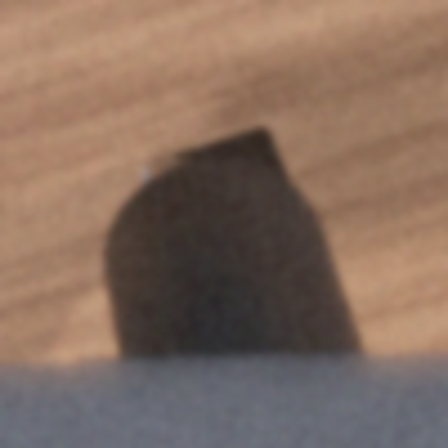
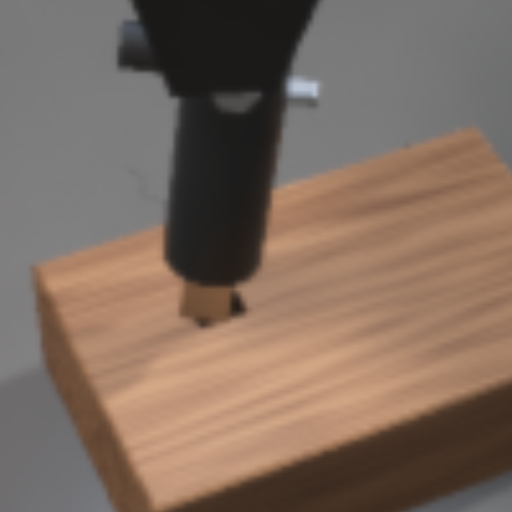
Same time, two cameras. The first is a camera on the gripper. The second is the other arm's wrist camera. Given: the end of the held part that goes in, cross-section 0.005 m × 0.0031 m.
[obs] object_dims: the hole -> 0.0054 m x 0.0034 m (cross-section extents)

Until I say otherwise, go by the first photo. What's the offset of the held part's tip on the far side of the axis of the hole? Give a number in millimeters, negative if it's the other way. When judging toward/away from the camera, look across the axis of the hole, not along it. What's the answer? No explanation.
0.5

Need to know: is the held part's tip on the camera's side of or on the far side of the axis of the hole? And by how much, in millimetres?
Far side, 0.5 mm

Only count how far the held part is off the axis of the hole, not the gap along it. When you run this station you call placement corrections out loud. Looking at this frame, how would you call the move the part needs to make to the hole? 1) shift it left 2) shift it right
2

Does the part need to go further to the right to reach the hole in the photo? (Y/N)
Y

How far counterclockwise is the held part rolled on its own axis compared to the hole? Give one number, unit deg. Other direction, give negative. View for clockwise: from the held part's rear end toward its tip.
-27

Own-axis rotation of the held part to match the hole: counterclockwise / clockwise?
Counterclockwise

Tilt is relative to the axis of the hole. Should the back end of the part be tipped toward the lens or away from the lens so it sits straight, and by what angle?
Away from the lens, 2°

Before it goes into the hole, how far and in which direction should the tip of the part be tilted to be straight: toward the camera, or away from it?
2° toward the camera
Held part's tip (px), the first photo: [196, 188]
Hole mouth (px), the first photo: [225, 173]
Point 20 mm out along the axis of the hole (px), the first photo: [220, 385]
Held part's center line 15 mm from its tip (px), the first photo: [233, 329]
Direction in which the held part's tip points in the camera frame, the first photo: [-0.14, -0.48, 0.87]
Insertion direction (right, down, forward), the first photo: [-0.02, -0.51, 0.86]
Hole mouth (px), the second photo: [217, 308]
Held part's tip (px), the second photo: [205, 310]
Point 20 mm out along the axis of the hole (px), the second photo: [213, 165]
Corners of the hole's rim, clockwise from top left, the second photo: [186, 305], [235, 288], [249, 312], [199, 328]
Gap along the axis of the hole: 0.5 mm
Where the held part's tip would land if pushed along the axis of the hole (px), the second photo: [205, 313]
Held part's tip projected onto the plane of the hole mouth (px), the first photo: [197, 183]
